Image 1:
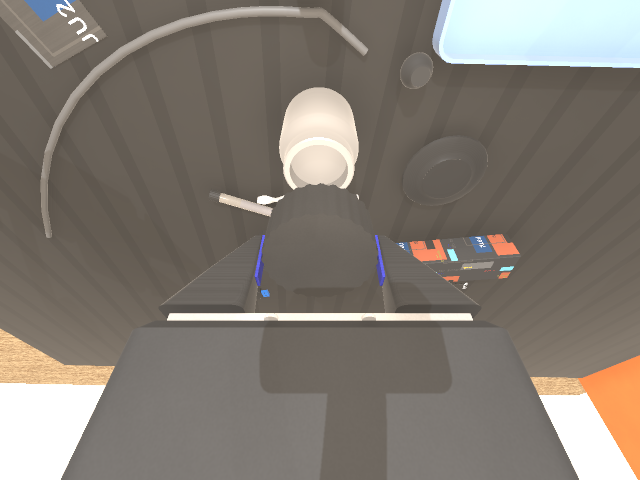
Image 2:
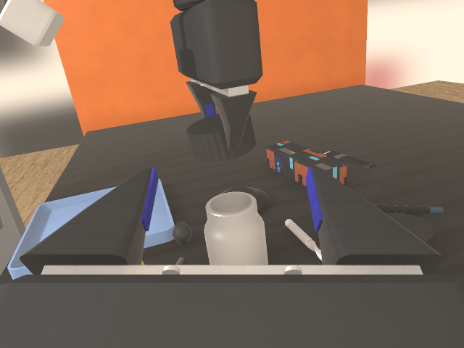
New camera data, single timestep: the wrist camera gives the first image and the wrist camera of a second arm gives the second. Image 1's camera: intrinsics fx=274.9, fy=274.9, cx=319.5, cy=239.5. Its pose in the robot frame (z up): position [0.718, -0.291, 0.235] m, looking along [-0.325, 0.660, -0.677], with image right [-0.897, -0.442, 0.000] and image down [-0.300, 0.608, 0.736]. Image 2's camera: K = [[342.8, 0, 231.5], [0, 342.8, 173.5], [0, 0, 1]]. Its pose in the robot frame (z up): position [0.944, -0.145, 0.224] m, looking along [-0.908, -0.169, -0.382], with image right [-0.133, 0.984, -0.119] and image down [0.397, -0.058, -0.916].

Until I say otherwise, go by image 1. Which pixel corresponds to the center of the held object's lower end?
[320, 228]
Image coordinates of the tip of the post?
[318, 171]
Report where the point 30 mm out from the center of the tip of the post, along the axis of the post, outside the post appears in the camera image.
[318, 201]
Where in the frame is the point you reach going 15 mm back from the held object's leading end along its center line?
[320, 247]
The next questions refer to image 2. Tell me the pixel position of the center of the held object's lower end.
[225, 149]
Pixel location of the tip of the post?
[230, 202]
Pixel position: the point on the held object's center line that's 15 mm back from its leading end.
[220, 132]
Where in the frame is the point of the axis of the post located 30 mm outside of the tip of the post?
[226, 172]
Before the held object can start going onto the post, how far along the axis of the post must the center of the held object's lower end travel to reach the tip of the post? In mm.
50.5 mm
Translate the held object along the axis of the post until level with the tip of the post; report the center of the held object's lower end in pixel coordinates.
[232, 201]
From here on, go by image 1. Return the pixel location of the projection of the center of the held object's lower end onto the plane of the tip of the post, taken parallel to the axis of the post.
[320, 174]
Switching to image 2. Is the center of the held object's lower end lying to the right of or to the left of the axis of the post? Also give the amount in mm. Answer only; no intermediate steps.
1.3 mm right
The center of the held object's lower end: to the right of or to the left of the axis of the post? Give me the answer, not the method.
right
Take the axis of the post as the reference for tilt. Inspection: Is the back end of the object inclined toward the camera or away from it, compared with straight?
The back end is inclined 2° toward the camera.
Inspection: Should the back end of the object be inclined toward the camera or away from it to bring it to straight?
The back end should be inclined 2° away from the camera.
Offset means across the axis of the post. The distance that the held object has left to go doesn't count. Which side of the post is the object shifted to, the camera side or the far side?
The far side, 1.2 mm.
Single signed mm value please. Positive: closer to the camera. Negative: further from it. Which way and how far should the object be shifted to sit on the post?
1.2
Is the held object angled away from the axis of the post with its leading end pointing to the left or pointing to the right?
right
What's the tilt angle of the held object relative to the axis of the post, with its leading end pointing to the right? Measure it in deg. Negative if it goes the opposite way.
6
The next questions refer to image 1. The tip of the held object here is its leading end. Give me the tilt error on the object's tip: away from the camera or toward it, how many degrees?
Away from the camera, 7°
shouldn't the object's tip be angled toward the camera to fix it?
yes
